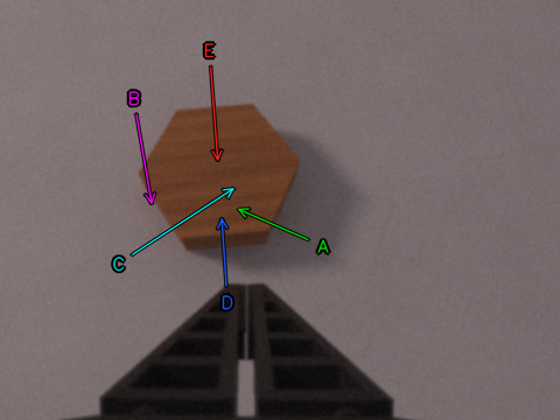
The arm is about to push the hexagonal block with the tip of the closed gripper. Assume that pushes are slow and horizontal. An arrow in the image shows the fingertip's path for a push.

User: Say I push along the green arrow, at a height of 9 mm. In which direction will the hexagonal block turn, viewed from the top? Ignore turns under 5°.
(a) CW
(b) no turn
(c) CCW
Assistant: a
